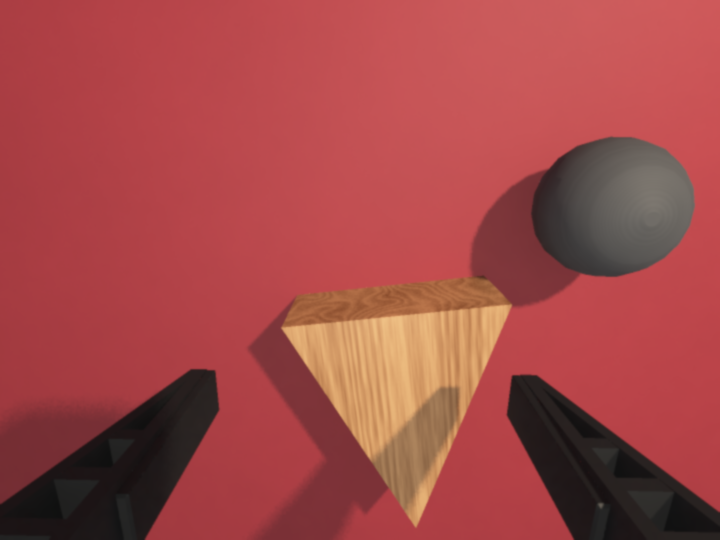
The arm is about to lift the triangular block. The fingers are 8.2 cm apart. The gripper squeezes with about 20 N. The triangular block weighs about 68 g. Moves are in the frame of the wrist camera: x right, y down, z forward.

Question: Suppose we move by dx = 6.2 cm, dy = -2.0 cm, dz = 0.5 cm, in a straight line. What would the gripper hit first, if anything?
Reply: Nothing
